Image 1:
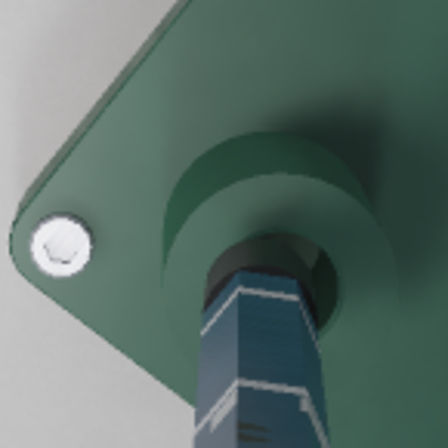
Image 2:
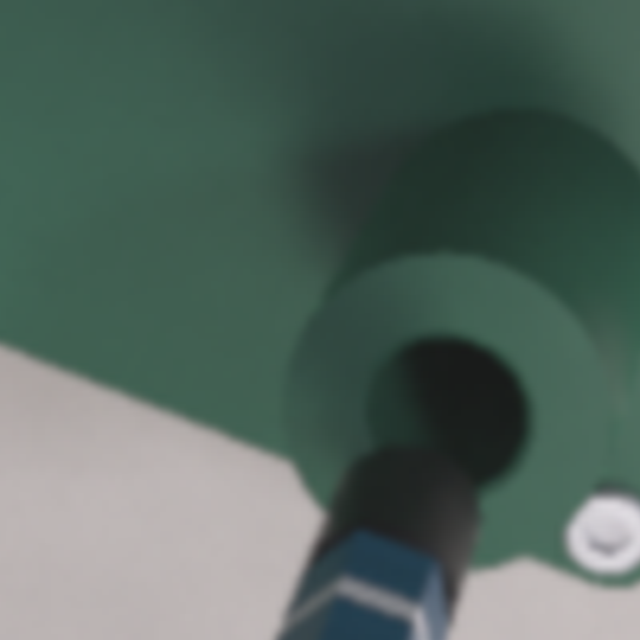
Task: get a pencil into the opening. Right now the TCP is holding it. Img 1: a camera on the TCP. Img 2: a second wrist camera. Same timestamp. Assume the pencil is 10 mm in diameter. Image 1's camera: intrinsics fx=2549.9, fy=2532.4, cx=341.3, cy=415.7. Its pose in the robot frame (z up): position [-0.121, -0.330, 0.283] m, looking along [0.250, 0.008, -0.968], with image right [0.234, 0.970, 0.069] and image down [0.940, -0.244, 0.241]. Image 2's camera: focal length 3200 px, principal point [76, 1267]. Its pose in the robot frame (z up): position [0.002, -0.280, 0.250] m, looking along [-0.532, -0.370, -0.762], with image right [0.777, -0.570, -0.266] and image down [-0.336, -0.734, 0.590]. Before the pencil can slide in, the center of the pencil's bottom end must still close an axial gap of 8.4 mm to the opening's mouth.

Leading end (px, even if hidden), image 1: [259, 289]
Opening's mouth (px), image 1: [281, 290]
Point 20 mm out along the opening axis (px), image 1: [291, 334]
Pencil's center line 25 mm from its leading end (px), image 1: [260, 355]
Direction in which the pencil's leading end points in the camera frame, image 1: [-0.04, -0.27, 0.96]
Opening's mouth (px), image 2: [444, 418]
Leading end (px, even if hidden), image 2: [408, 509]
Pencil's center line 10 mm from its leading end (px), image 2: [383, 578]
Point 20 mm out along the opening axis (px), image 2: [387, 544]
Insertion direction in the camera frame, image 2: [0.27, -0.59, 0.76]
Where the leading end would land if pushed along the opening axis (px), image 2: [431, 458]
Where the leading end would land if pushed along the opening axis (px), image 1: [256, 272]
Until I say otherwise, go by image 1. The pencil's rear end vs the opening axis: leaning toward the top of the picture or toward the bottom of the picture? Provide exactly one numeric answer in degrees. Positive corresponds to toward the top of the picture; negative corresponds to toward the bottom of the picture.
-1.4
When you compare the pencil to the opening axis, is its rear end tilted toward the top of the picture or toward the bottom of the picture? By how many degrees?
1.4° down
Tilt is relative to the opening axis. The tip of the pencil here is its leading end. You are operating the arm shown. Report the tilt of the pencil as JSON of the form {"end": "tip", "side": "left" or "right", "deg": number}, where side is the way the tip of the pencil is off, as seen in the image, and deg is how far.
{"end": "tip", "side": "right", "deg": 1.9}
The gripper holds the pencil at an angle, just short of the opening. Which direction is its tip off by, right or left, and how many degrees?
Right, 1.9 degrees
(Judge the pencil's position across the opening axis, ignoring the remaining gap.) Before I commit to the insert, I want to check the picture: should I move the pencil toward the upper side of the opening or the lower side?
Move it toward the lower side in the picture.
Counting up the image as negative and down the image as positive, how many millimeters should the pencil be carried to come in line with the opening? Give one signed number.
+1.8 mm
